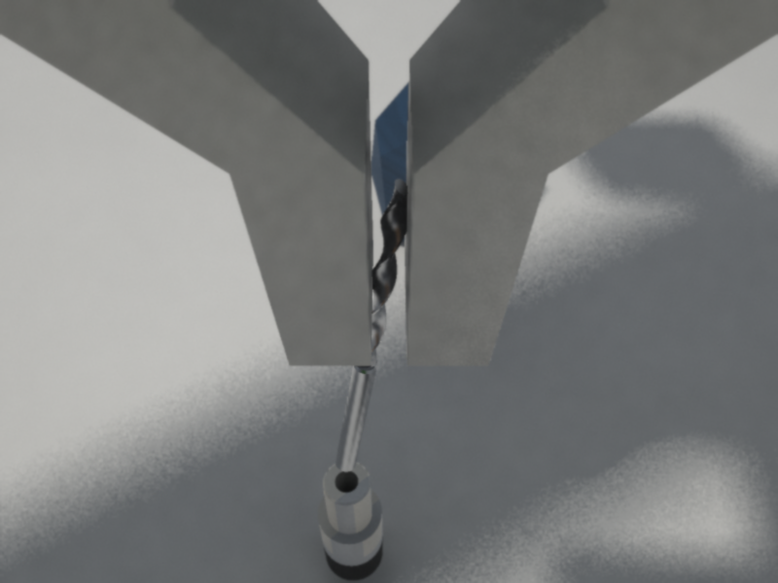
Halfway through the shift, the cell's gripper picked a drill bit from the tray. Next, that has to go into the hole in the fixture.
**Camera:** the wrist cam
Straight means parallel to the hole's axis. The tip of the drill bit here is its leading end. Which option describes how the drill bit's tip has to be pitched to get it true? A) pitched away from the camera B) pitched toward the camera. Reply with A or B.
A

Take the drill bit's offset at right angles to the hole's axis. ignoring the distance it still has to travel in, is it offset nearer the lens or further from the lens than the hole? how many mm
nearer the lens, 5 mm

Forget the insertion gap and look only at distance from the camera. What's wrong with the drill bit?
Too close to the camera.

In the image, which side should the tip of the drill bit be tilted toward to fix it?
Right
